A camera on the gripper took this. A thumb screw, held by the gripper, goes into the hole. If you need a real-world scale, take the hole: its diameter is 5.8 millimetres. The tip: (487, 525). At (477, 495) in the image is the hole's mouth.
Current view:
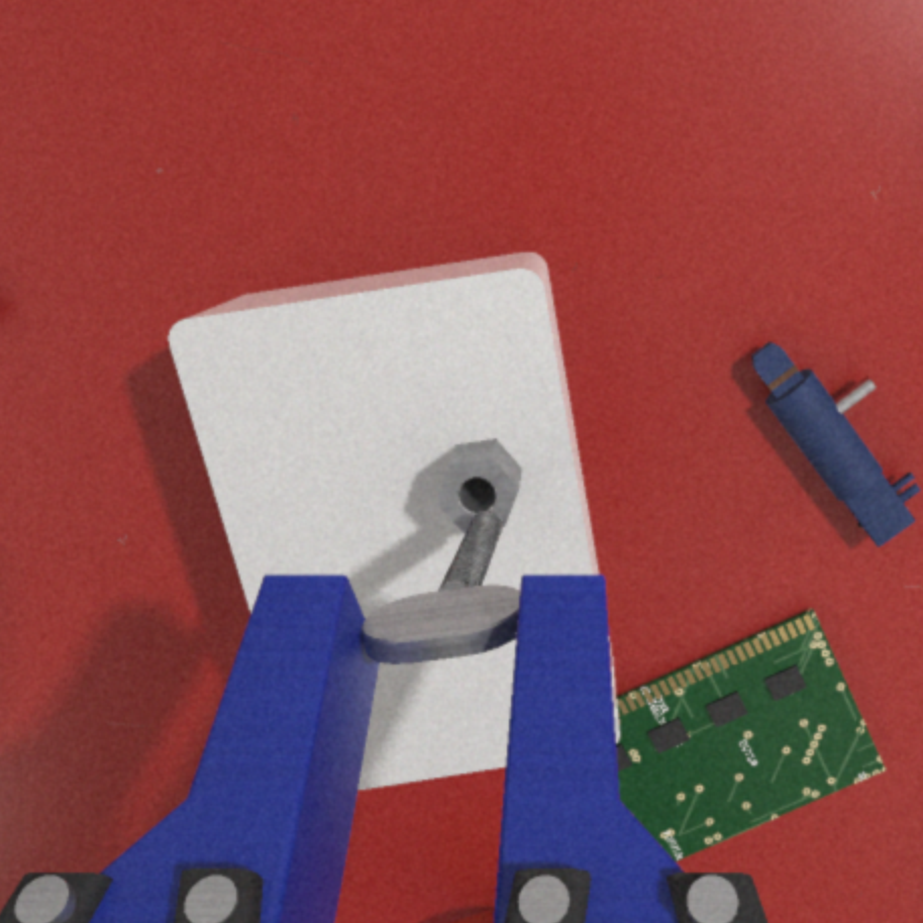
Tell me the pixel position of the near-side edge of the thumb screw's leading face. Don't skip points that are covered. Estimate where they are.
(490, 510)

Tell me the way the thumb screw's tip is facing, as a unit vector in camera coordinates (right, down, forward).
[0.00, -0.35, 0.94]

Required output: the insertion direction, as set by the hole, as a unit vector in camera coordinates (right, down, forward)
[-0.07, -0.35, 0.94]

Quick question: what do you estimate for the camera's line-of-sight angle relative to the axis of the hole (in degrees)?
18 degrees

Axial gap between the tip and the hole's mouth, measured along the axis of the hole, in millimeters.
6 mm

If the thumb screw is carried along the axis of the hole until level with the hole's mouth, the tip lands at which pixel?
(489, 513)

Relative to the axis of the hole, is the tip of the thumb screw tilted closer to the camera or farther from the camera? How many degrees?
closer, 1 degree

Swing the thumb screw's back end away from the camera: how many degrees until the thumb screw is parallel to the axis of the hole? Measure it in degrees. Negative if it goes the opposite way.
-1

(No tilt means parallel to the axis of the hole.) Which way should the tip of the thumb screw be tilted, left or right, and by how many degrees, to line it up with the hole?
Left, 4 degrees

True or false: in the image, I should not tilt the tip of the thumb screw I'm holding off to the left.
False

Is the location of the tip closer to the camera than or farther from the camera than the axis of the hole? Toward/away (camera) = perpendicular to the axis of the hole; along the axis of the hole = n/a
farther

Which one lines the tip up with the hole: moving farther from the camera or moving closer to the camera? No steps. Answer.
closer

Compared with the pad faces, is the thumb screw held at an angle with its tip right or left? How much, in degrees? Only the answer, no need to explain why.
0 degrees

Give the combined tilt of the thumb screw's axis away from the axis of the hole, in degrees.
4 degrees
